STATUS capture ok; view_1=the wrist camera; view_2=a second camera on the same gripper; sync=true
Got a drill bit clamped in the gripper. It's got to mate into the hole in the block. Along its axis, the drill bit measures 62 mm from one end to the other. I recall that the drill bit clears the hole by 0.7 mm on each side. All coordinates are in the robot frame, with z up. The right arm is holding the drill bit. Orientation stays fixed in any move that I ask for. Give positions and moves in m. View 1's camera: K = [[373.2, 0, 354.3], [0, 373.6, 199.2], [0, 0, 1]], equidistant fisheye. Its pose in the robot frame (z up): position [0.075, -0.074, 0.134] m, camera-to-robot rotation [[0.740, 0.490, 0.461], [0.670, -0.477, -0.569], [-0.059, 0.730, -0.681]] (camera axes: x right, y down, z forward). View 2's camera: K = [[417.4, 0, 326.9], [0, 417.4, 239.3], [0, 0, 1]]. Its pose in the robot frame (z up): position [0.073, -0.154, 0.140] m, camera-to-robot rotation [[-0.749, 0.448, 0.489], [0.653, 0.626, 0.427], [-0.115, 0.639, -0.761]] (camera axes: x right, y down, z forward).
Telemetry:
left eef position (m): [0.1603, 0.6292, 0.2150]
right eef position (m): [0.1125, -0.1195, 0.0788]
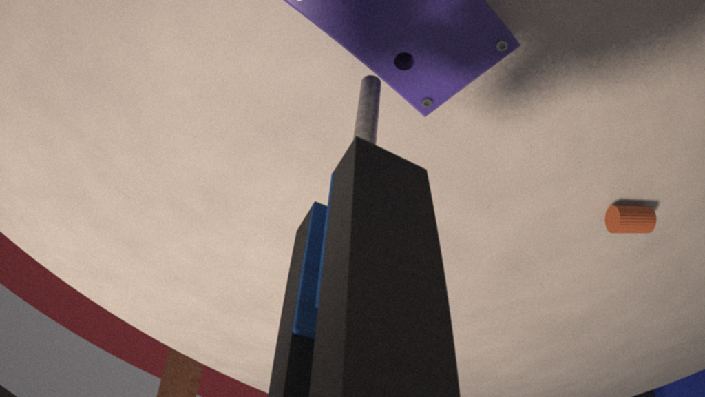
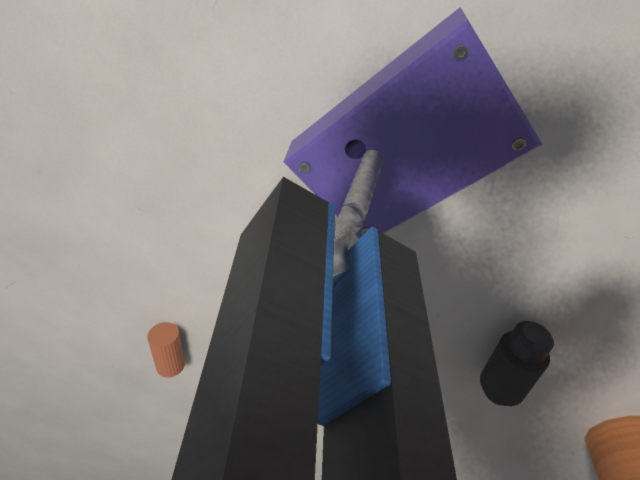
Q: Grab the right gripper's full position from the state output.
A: [0.1125, -0.1195, 0.0788]
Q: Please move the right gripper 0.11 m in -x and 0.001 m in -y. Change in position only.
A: [-0.1100, -0.0010, 0.0000]
